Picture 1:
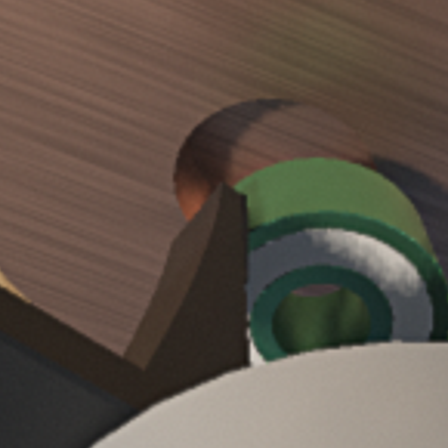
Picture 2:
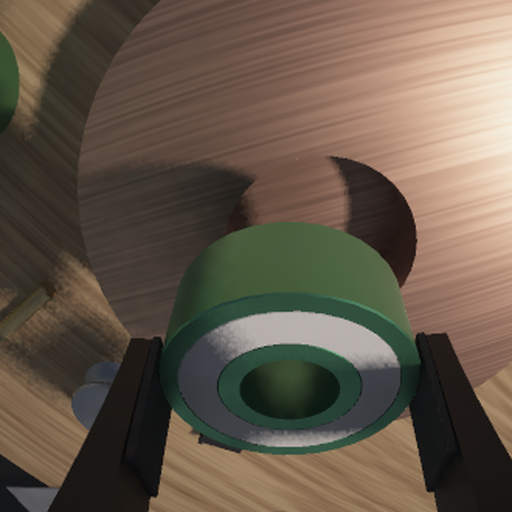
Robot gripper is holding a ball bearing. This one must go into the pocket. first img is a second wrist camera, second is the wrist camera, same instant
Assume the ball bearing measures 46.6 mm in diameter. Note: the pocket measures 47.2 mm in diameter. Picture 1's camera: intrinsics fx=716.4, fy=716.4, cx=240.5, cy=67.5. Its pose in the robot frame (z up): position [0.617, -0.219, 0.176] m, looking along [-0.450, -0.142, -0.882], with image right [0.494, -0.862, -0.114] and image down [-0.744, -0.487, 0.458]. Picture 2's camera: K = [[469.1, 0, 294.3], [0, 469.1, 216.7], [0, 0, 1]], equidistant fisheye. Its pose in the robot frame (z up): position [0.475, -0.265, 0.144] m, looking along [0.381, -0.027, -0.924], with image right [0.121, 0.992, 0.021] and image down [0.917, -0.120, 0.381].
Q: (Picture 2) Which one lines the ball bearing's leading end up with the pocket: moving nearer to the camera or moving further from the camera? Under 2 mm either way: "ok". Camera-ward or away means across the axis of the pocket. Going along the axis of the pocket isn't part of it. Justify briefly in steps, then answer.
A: Picture 2: leading end at (289, 317), pocket at (321, 250)
Picture 1: leading end at (312, 260), pocket at (274, 188)
Let g be the gap along the axis, d the offset away from picture 2's camera, and s the offset to the right in picture 2
s ≈ -8.5 mm
In picture 2 it looks 12.5 mm out along the axis: 0.45 g + 0.89 d + 0.07 s = 12.5
In picture 1 it looks 13.4 mm out along the axis: 0.6 g - 0.71 d - 0.37 s = 13.4
Solving: g = 21.6 mm, d = 3.8 mm
Final answer: nearer
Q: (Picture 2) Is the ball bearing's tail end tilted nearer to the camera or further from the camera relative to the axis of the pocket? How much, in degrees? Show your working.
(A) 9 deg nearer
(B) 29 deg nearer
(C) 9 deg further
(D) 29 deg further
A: If it were straight, the ball bearing would be seen about 35° from end-on
It's seen about 44° from end-on
Its tail end leans 44 - 35 = 9° further from the camera, so its leading end points nearer to the camera
Final answer: C
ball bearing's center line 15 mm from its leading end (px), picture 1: (319, 309)
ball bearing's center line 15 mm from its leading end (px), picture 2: (289, 374)
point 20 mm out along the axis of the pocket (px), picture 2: (329, 294)
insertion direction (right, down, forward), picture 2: [-0.02, -0.38, 0.92]
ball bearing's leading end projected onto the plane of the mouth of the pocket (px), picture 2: (288, 267)
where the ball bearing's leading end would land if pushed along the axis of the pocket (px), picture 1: (314, 195)
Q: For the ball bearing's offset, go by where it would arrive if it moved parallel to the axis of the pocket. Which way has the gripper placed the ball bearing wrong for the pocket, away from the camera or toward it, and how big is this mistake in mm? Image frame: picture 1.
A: Away from the camera, 1.0 mm.
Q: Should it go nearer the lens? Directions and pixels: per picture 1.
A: Yes
